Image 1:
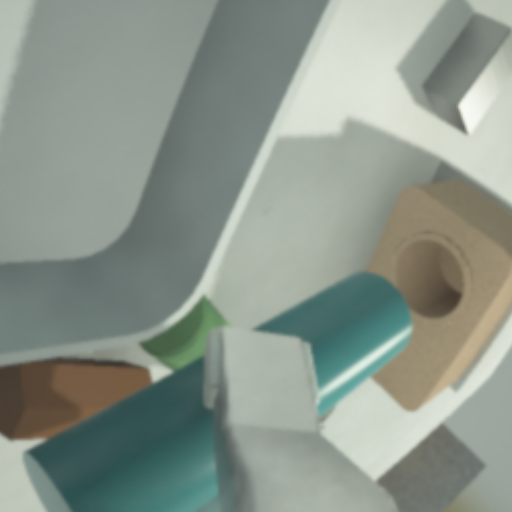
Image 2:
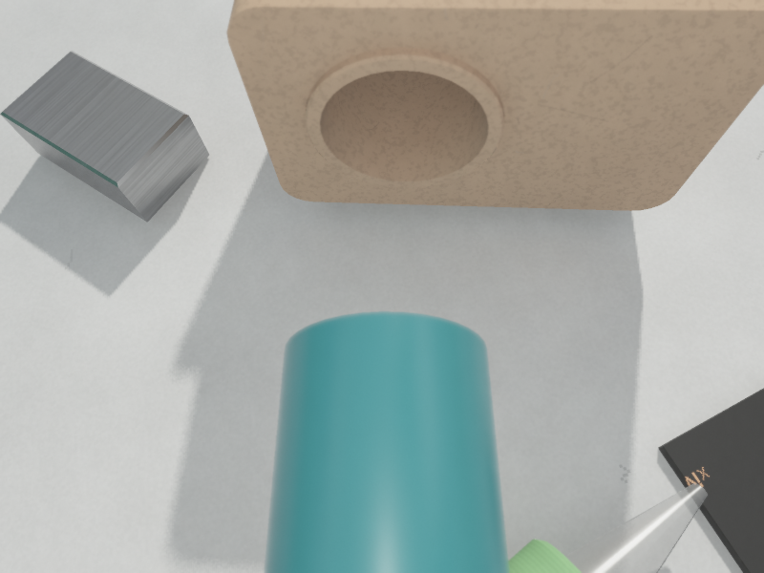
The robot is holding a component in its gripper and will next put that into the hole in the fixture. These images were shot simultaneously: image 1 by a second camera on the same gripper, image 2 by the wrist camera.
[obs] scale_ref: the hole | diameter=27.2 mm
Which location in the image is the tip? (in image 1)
[371, 315]
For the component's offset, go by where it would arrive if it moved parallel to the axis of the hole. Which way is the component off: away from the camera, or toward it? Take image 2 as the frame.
toward
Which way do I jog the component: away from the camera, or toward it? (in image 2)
away
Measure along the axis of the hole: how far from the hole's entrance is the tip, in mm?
38.8 mm
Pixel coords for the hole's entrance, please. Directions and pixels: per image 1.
[428, 279]
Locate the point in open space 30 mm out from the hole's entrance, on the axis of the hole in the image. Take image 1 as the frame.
[378, 301]
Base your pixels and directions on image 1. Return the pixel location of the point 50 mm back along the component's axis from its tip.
[244, 400]
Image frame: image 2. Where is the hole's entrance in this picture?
[403, 133]
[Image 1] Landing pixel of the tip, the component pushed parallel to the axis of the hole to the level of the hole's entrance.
[437, 285]
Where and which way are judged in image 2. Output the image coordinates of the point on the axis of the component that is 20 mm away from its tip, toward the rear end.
[386, 524]
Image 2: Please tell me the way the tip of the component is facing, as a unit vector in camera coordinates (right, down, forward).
[0.00, -0.87, 0.49]
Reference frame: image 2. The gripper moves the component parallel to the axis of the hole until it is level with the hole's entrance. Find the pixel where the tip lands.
[399, 117]
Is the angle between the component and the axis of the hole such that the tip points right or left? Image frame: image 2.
Left
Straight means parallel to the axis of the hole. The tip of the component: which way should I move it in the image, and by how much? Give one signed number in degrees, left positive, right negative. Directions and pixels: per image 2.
-3°
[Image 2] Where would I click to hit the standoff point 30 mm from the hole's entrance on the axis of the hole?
[394, 304]
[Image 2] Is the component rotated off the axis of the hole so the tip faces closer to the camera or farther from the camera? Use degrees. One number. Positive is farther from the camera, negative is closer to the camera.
6
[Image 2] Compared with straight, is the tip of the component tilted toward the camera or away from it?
The tip is tilted 6° away from the camera.
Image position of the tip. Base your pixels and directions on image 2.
[385, 356]
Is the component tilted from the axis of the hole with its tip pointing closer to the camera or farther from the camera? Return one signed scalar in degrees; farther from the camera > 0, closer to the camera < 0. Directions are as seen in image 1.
0
